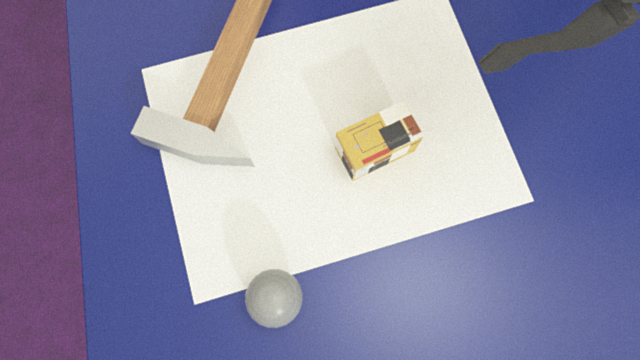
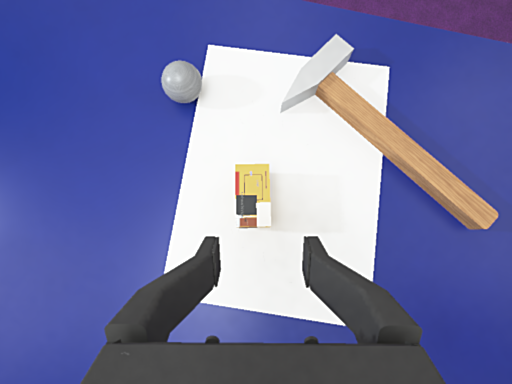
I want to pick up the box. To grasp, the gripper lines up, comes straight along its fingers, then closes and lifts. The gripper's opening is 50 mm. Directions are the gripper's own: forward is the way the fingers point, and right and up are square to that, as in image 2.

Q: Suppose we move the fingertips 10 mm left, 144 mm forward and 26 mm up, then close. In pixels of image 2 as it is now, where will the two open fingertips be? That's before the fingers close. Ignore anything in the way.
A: (227, 156) and (274, 155)

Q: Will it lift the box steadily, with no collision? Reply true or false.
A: true

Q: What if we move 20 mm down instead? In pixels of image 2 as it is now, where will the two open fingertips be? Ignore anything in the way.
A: (222, 280) and (301, 280)

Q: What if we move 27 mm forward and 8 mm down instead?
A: (226, 241) and (296, 241)
